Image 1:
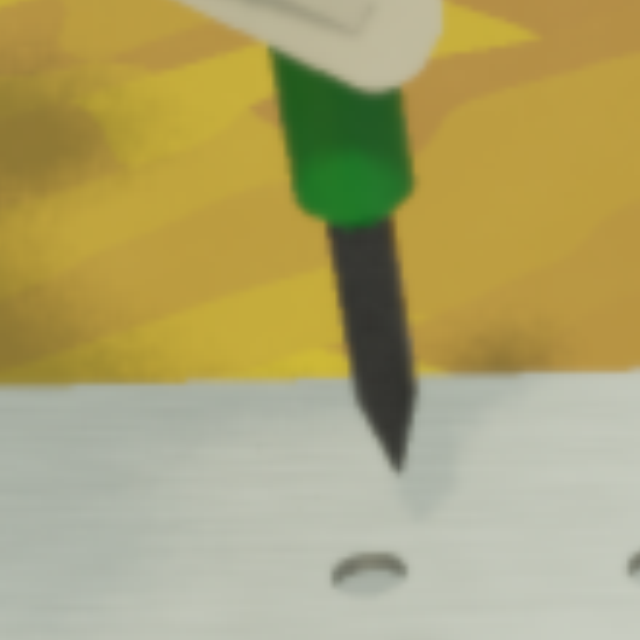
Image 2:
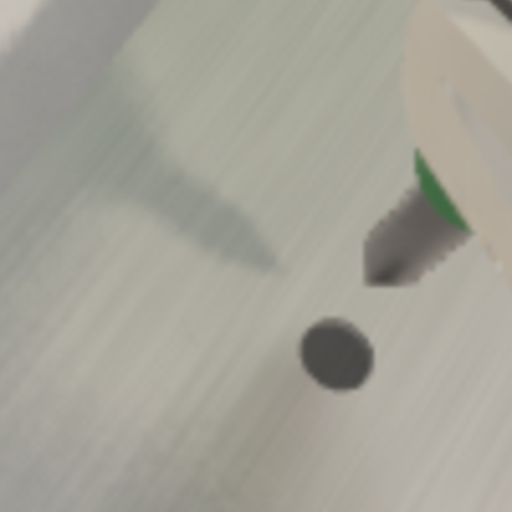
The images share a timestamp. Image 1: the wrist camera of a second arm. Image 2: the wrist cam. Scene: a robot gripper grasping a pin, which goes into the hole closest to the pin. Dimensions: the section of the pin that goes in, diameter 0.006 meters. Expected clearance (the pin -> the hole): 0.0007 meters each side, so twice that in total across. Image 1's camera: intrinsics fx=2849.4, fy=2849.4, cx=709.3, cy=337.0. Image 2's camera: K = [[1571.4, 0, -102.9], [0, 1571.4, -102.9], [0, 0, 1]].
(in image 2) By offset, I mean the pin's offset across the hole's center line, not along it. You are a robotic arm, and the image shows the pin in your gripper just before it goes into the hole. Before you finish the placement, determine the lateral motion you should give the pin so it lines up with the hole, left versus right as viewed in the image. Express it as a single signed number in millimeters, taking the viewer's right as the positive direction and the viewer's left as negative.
-1.0 mm
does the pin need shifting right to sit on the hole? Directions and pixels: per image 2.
no
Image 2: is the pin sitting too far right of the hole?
yes
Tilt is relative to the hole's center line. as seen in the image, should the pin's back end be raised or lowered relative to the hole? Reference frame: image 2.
it should be raised.
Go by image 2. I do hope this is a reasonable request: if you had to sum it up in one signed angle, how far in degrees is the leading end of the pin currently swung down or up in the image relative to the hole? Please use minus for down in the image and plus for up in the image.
+3°
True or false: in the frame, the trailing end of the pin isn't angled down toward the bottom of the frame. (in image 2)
False
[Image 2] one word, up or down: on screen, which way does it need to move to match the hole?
down
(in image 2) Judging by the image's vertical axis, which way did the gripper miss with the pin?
Up
